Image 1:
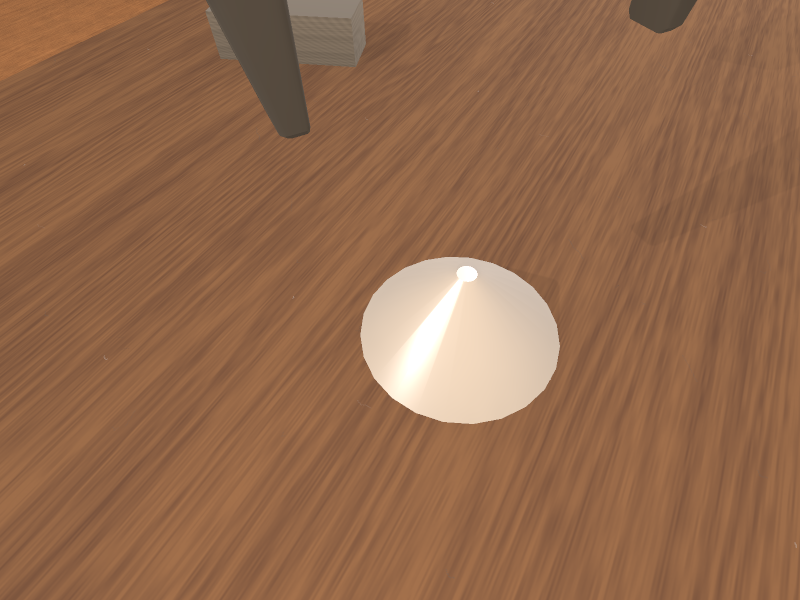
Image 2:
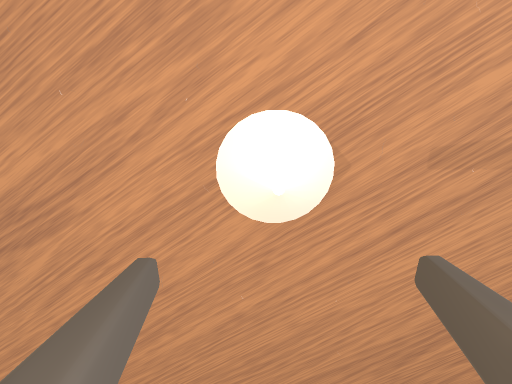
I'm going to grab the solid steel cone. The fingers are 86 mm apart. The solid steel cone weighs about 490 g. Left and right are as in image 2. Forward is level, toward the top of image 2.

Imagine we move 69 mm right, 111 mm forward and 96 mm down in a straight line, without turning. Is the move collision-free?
Yes
